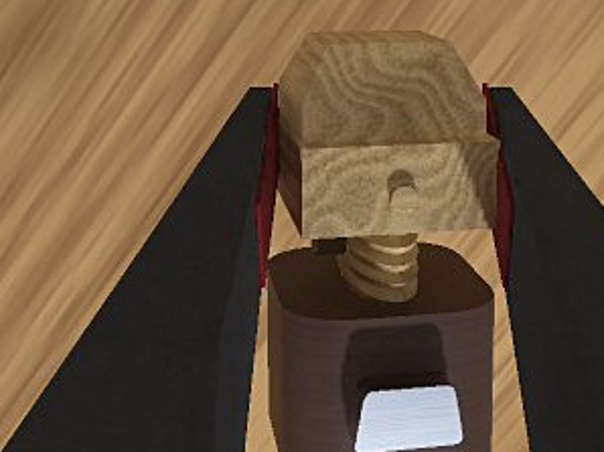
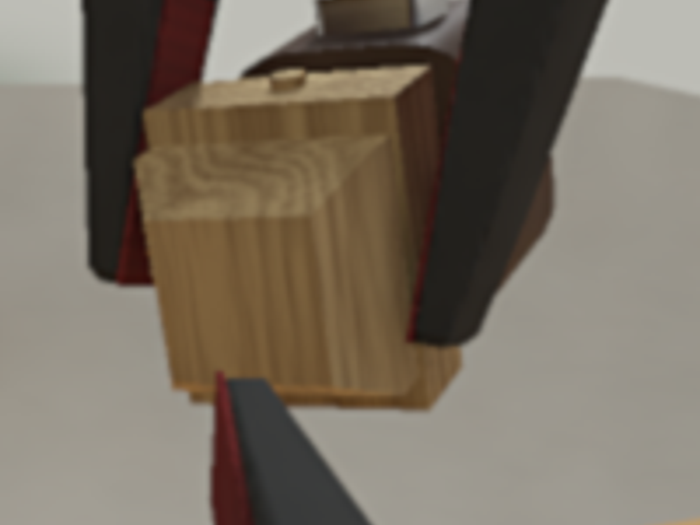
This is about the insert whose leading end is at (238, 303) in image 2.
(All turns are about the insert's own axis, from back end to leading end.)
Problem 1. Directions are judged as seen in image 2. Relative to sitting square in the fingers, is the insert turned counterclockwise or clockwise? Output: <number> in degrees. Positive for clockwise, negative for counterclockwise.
-11.5

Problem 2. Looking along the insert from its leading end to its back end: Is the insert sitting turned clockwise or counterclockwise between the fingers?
Counterclockwise

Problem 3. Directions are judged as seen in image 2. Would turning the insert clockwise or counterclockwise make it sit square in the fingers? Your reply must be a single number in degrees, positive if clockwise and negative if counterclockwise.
+11.5

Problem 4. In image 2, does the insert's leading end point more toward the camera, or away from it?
Toward
